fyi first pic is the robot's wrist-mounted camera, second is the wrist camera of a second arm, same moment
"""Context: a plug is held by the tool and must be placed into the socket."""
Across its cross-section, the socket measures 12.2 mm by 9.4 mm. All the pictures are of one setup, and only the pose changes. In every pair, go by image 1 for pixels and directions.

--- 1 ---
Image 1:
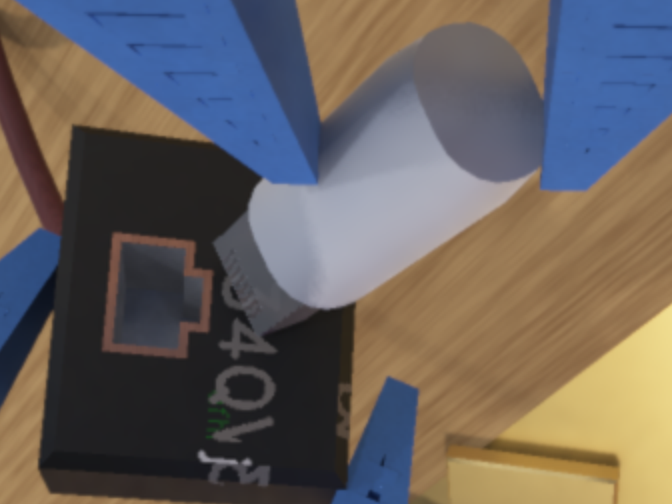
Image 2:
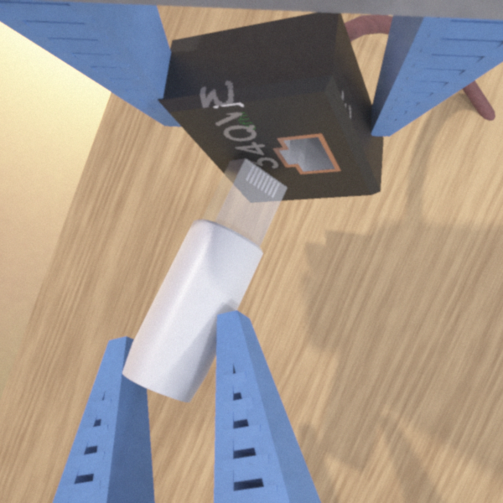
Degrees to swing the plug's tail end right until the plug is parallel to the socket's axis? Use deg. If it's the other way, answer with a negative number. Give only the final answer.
-19
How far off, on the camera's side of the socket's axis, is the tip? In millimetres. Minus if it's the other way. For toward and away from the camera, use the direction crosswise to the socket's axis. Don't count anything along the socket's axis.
-2.0
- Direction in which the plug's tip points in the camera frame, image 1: [-0.55, 0.19, 0.81]
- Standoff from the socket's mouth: 2.0 mm

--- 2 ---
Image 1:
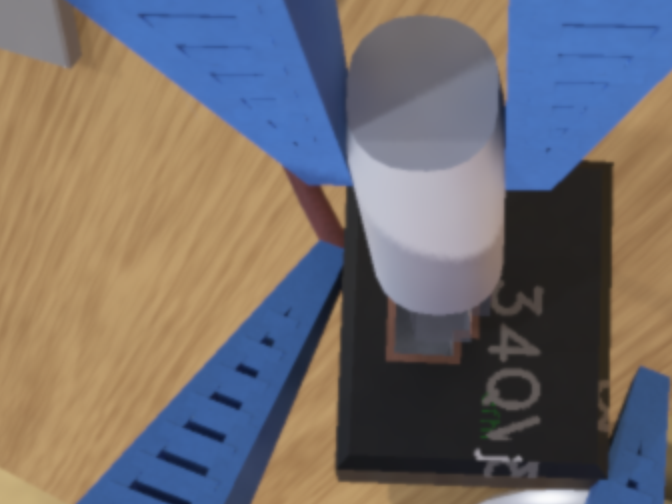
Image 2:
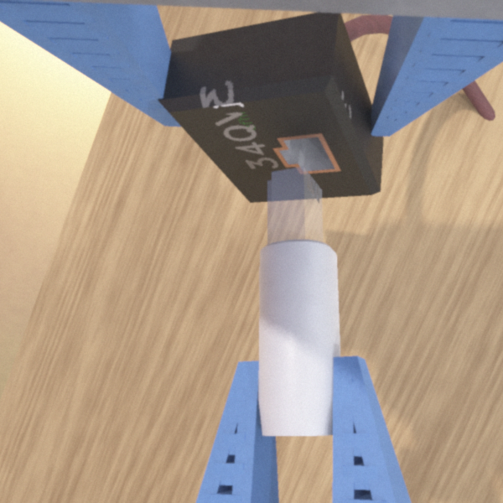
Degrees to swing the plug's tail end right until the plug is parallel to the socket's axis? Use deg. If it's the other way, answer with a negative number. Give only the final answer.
5
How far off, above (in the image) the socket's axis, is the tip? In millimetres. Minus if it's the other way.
-0.1
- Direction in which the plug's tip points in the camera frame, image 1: [-0.01, 0.20, 0.98]
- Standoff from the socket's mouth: 5.7 mm

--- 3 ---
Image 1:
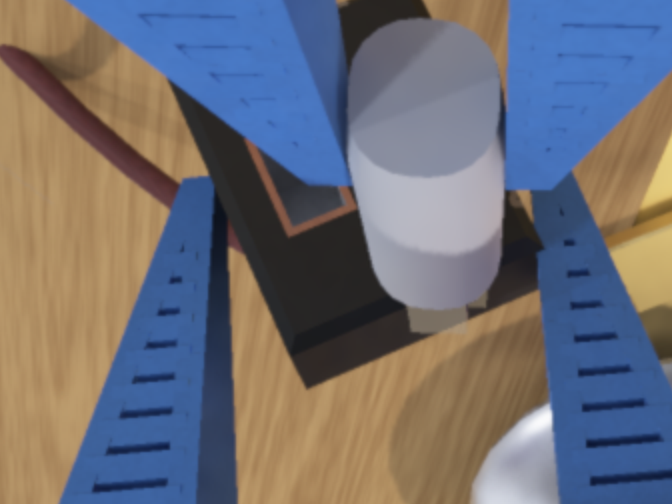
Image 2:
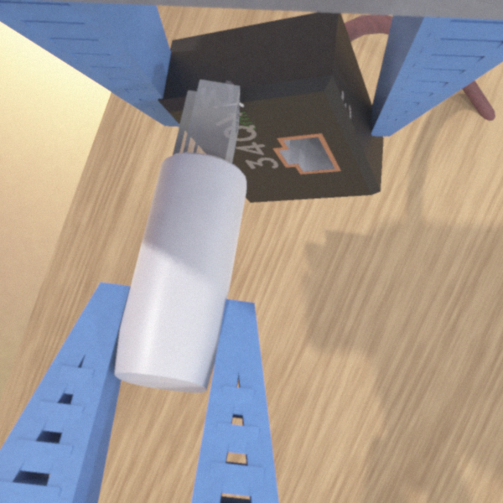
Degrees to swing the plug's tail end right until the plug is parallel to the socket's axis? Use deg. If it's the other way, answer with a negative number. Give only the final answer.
0
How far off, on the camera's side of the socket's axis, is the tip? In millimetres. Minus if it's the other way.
18.8
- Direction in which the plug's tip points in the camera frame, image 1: [-0.02, 0.17, 0.98]
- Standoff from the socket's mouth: 1.4 mm
